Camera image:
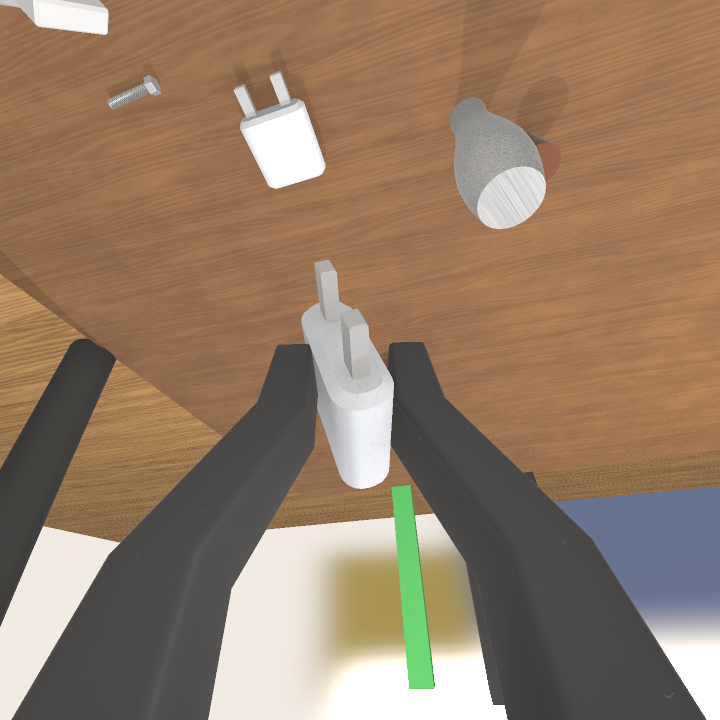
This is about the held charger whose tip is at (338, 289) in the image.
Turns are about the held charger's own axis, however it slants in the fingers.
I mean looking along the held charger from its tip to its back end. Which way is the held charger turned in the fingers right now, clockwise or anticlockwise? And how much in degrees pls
anticlockwise, 18 deg
